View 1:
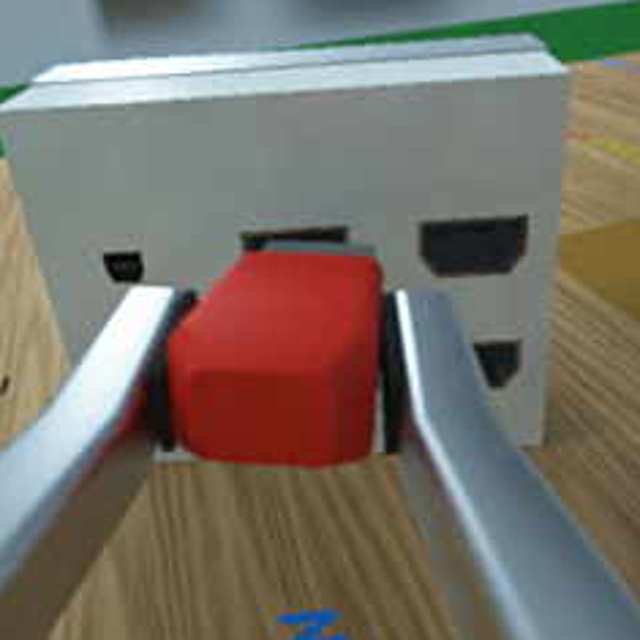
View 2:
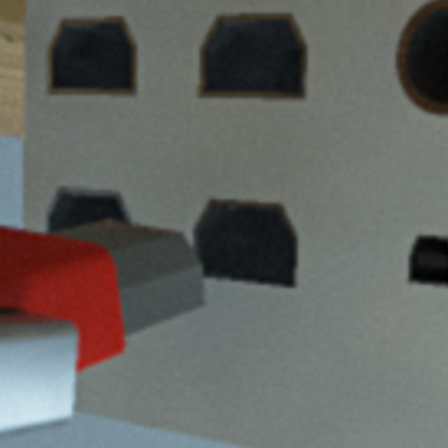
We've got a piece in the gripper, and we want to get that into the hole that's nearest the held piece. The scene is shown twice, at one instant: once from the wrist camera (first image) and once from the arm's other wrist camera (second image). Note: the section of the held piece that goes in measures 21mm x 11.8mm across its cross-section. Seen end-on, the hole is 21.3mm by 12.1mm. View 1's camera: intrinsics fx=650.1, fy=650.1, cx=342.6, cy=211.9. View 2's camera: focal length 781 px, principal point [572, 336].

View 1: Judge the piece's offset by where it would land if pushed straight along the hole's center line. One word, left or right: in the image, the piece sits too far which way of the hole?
right

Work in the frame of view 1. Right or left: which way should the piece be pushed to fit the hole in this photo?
It should be pushed to the left.

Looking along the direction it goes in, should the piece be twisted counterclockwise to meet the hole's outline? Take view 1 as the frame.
Yes.

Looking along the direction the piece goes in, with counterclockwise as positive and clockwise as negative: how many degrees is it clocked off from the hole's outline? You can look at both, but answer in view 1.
-4.4°

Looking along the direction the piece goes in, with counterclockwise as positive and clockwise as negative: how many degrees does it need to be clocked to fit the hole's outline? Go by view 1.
4.4°

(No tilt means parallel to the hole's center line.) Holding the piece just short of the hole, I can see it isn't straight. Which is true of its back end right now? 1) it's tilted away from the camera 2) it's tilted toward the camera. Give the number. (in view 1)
2

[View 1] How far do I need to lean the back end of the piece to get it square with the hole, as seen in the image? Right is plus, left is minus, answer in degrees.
5.9°

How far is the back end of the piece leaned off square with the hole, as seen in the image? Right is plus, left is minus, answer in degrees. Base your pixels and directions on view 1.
-5.9°

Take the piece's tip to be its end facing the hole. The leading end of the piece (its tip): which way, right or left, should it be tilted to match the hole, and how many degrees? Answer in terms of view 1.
Left, 5.9°

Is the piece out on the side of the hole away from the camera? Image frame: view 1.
No

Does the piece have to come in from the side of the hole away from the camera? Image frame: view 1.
No

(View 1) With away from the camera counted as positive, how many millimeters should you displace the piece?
5 mm
